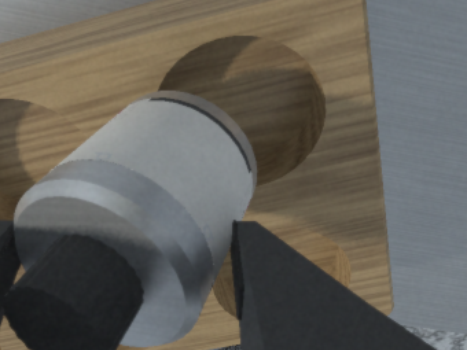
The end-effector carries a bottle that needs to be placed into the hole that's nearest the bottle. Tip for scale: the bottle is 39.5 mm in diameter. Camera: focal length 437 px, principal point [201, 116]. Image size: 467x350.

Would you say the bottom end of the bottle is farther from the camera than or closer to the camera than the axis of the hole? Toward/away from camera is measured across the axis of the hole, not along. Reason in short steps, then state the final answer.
Leading end at [185, 157], hole at [239, 119]
Gap along the axis ≈ 6.6 mm
Pushed straight in, it lands at [185, 143]
Its miss has a component of 21.1 px farther from the camera
Scale that way ≈ 3.21 px/mm
Offset = 21.1 / 3.21 = 6.6 mm
=> Farther

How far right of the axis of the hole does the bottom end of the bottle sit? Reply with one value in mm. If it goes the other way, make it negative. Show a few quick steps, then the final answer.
Leading end at [185, 157], hole at [239, 119]
Gap along the axis ≈ 6.6 mm
Pushed straight in, it lands at [185, 143]
Its miss has a component of 55.2 px left
Scale that way ≈ 3.7 px/mm
Offset = 55.2 / 3.7 = 14.9 mm
=> -14.9

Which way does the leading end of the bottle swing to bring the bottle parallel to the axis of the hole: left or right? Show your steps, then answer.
Leading end at [185, 157]
50 mm back along its center line: [69, 312]
If it were straight, that would be at [178, 329]
The difference has a component of 112.1 px left
At about 6.12 px/mm, that's 112.1 / 6.12 = 18.3 mm
Its rear end leans asin(18.3 / 50) = 21° that way, so its leading end points right
=> Left
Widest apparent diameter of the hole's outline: 173 px
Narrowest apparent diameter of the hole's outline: 151 px
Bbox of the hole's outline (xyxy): [153, 36, 325, 188]
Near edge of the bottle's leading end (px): [179, 95]
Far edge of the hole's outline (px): [241, 188]
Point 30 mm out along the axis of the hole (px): [252, 187]
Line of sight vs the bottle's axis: 40°
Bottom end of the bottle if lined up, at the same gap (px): [241, 131]
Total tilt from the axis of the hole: 22°
